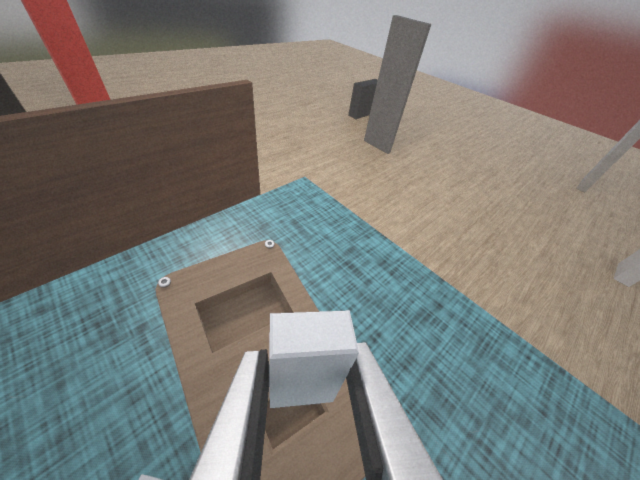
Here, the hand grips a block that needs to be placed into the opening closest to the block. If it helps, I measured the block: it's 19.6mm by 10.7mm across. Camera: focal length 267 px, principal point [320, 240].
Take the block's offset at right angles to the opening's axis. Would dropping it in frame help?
Yes

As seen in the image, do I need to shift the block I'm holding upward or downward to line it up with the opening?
downward

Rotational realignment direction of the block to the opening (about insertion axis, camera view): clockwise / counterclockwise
counterclockwise

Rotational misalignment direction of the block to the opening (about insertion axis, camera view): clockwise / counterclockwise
clockwise

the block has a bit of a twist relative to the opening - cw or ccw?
cw

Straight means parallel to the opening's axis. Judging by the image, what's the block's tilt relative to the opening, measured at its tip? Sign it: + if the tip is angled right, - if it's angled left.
2°

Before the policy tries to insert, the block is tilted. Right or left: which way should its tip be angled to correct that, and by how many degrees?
Left, 2 degrees

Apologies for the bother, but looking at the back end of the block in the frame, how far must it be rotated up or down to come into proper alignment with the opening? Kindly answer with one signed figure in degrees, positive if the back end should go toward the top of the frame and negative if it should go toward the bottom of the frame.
-8°

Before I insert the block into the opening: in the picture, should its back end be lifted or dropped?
Dropped

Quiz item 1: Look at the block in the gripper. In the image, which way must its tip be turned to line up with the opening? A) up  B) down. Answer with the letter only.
A
